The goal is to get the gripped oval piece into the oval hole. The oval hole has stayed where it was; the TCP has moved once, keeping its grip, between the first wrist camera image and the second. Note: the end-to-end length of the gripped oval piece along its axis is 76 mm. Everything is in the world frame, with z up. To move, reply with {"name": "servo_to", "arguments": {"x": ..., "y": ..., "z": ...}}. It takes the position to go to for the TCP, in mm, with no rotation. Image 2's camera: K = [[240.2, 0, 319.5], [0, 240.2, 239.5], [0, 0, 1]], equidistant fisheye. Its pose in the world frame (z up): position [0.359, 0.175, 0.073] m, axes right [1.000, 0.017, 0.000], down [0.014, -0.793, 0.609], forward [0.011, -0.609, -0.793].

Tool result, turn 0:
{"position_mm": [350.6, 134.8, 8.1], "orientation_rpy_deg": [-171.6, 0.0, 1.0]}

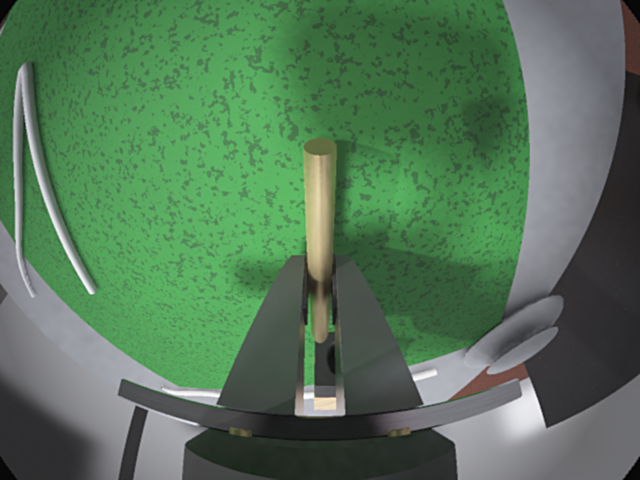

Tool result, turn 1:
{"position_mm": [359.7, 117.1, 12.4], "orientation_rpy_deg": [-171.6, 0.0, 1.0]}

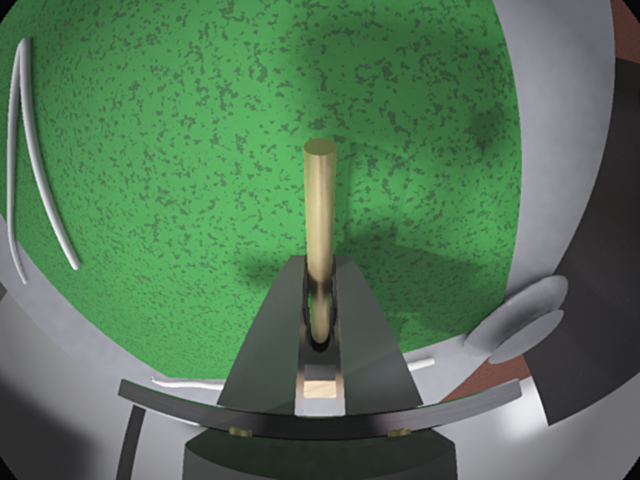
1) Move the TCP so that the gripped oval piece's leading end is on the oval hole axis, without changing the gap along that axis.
{"name": "servo_to", "arguments": {"x": 359.7, "y": 117.1, "z": 12.5}}
